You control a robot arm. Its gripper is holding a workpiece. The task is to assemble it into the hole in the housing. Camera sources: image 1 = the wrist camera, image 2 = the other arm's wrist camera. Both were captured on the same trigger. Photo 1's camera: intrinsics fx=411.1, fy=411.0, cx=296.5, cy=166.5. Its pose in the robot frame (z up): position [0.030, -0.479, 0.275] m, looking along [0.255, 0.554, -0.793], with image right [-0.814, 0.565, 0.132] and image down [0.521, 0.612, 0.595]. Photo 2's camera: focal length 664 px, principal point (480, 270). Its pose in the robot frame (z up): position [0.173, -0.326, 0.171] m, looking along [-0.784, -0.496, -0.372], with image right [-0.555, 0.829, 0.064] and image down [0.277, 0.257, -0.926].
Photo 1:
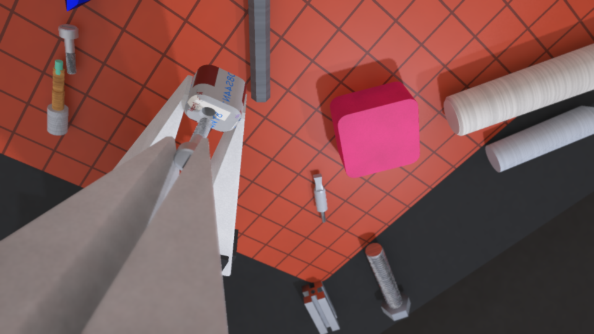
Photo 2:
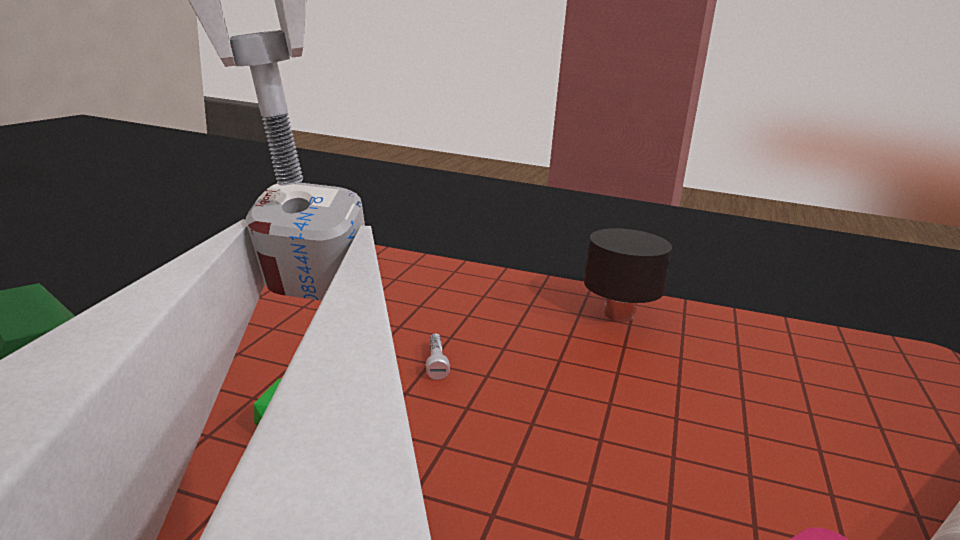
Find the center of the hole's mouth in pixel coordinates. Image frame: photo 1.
(208, 113)
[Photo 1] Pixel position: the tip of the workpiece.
(205, 122)
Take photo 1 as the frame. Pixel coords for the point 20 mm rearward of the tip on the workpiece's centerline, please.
(192, 150)
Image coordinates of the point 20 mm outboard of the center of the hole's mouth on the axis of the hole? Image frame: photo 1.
(198, 155)
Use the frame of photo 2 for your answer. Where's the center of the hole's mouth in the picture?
(294, 201)
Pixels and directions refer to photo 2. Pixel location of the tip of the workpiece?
(290, 181)
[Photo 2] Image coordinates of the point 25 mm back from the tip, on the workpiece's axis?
(259, 44)
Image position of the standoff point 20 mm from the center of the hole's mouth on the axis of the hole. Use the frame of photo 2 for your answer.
(273, 110)
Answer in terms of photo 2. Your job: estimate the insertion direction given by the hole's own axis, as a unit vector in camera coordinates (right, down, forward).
[-0.01, 0.73, 0.68]
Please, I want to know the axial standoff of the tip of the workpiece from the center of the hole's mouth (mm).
4.7 mm
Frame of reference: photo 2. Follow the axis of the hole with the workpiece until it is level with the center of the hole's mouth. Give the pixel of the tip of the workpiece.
(294, 201)
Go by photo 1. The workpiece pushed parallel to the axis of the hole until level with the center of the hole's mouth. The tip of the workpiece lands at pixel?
(208, 113)
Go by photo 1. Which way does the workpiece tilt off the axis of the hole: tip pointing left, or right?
right
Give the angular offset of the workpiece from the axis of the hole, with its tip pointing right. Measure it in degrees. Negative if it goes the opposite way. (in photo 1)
6
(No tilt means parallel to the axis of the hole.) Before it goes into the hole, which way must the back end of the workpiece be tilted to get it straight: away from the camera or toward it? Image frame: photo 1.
The back end must be tilted 20° away from the camera.
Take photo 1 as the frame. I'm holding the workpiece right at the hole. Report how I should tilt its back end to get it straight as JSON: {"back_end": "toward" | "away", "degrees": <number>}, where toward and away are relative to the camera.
{"back_end": "away", "degrees": 20}
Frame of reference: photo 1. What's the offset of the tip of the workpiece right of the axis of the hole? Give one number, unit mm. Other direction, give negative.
0.0
